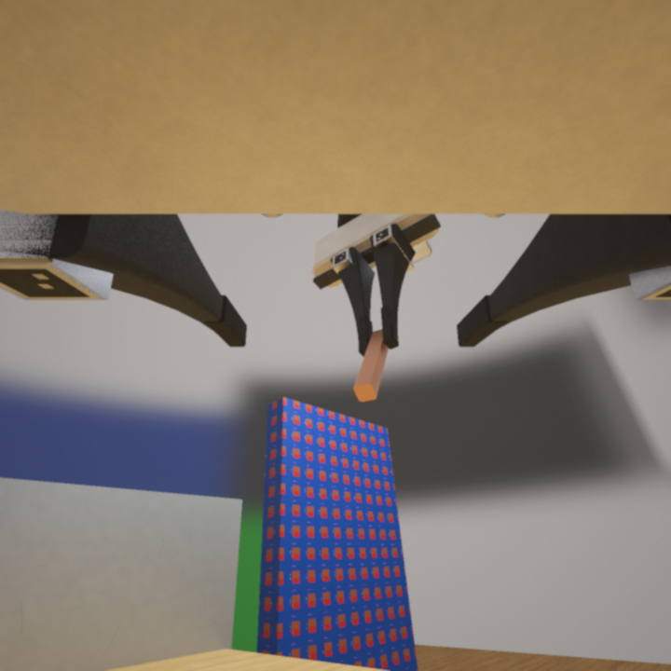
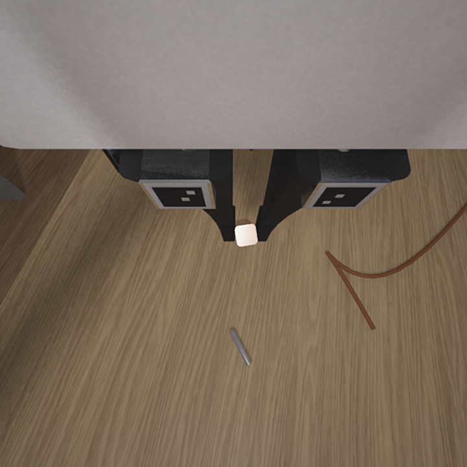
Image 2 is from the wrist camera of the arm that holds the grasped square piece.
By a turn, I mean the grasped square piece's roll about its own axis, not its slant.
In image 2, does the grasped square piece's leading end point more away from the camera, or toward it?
away

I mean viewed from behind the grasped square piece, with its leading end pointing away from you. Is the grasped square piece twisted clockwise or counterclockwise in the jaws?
counterclockwise
